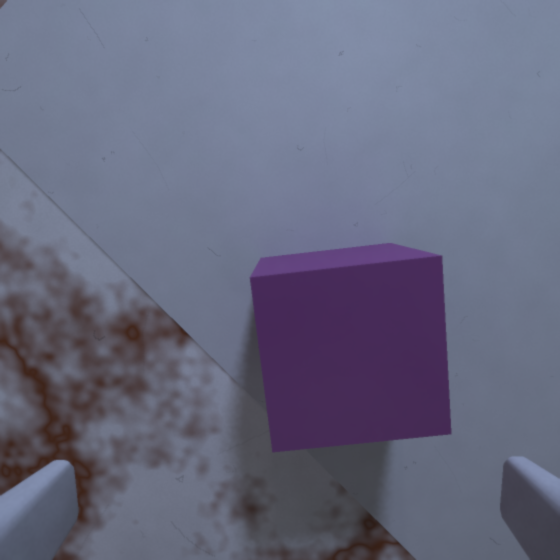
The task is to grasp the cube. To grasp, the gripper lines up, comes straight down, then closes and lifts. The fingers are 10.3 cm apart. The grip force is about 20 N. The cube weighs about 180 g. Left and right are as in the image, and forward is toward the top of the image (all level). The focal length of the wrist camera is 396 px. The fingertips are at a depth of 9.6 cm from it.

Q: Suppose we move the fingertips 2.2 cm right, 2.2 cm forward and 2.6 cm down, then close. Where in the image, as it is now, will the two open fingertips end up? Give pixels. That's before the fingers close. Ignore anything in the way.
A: [189, 365] and [536, 361]

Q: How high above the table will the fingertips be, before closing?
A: 6.3 cm

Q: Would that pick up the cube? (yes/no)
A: no
